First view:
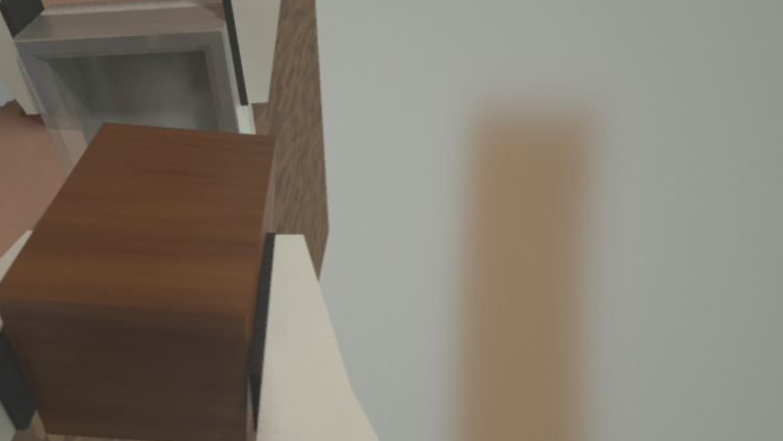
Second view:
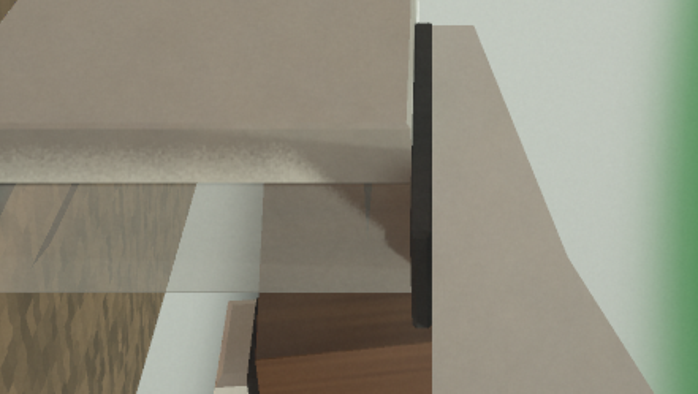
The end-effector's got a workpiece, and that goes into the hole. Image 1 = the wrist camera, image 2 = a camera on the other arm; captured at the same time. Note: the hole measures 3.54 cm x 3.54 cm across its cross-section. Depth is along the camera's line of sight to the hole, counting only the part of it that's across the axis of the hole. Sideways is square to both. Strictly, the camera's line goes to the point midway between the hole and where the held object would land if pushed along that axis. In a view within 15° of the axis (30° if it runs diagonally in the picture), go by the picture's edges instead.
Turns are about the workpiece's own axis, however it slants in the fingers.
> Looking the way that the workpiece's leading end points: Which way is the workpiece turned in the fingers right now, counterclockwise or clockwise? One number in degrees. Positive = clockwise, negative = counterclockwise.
3
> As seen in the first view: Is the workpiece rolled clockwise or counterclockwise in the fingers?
Clockwise
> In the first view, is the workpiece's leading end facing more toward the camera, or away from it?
Away
